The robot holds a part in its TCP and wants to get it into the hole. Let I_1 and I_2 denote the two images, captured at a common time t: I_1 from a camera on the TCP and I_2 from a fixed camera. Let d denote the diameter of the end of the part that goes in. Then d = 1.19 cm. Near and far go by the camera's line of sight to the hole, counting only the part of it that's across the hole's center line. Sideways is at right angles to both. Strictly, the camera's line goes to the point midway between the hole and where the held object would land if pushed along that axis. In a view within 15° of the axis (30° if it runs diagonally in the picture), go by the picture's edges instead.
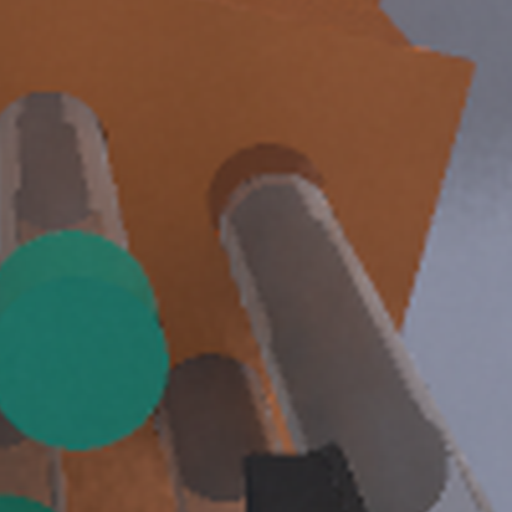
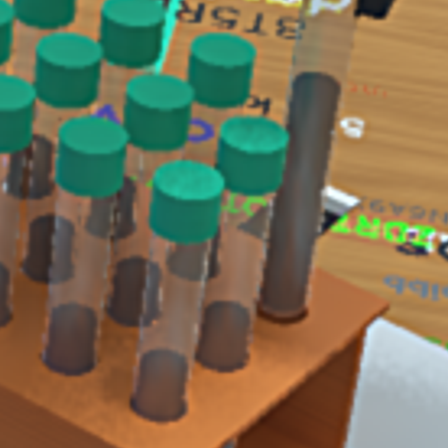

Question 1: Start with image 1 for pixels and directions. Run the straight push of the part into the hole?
No. Move the part 1.7 mm closer to the camera. Then slide it straight in.
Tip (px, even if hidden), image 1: [275, 225]
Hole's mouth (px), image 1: [267, 201]
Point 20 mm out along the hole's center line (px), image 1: [297, 268]
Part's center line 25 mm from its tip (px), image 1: [315, 314]
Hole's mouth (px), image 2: [280, 308]
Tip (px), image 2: [281, 302]
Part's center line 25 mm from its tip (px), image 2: [296, 209]
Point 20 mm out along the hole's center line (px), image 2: [292, 234]
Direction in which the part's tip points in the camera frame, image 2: [-0.08, 0.79, 0.60]
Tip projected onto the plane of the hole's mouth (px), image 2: [279, 312]
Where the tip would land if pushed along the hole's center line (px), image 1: [271, 216]
